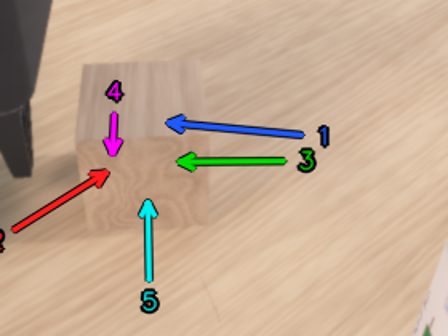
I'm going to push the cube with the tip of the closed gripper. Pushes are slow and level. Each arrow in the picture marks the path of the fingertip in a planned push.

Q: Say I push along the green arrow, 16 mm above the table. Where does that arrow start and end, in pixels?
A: From [283, 161] to [180, 161]

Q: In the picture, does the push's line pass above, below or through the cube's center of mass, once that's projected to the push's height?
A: Through it

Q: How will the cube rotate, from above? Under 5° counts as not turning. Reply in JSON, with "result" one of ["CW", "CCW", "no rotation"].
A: {"result": "no rotation"}
